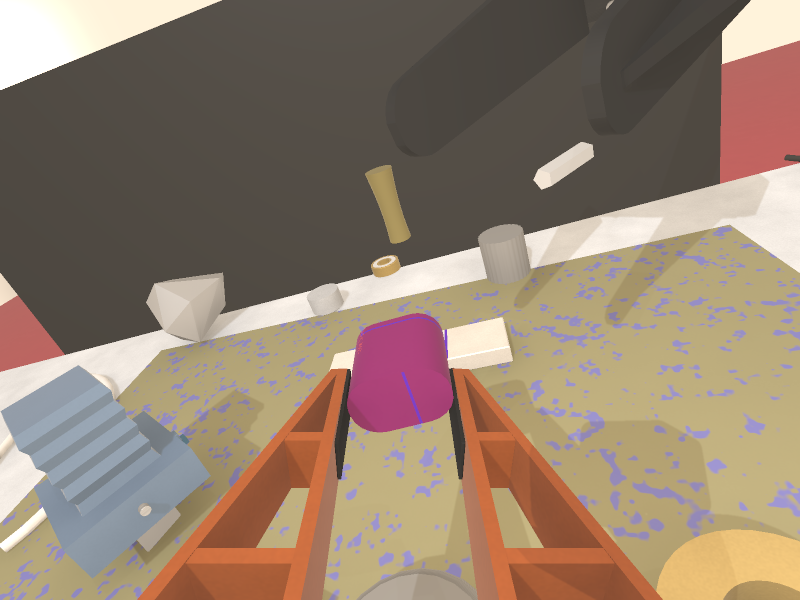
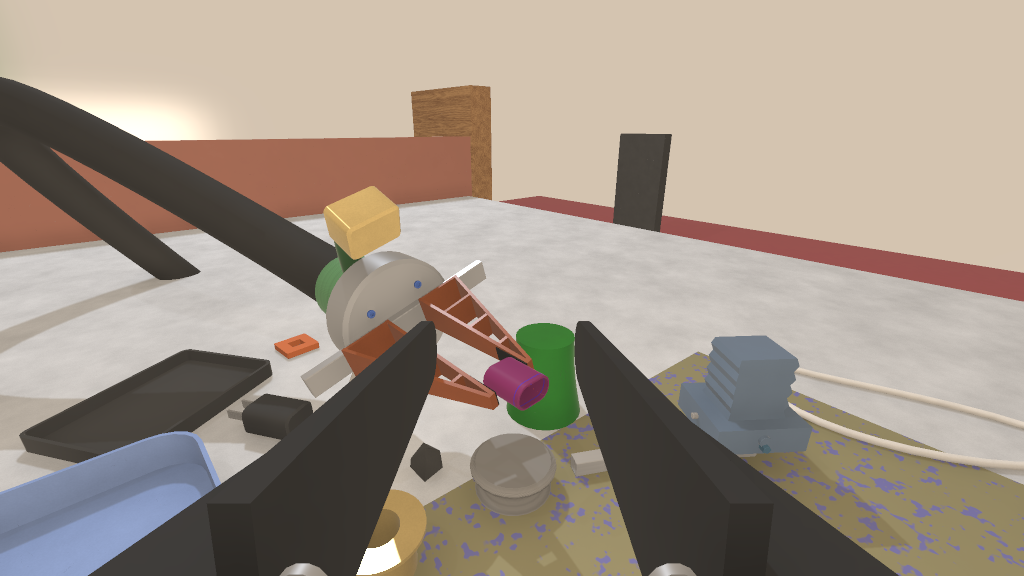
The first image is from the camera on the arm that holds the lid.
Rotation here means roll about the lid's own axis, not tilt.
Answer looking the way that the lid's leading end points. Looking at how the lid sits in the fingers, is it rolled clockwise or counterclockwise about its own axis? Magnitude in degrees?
Counterclockwise, 17°
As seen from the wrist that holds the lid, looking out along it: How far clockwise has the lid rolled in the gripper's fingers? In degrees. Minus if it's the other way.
-17
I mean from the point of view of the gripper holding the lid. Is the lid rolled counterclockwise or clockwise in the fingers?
Counterclockwise
